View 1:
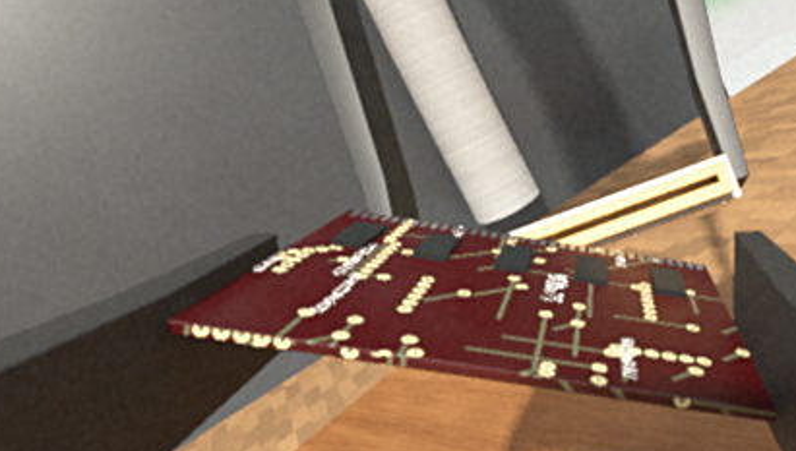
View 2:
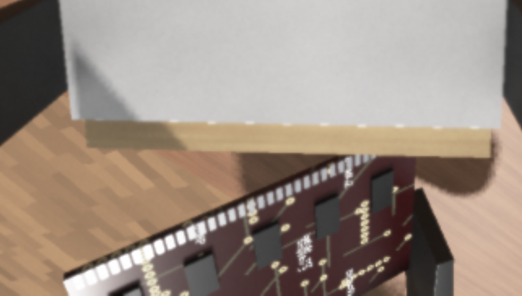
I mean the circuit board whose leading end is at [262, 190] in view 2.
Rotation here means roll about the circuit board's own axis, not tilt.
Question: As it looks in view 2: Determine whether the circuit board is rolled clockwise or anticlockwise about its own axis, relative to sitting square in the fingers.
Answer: anticlockwise

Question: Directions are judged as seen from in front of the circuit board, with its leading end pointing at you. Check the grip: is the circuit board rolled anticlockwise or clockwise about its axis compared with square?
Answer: anticlockwise

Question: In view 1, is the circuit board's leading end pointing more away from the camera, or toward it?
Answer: away
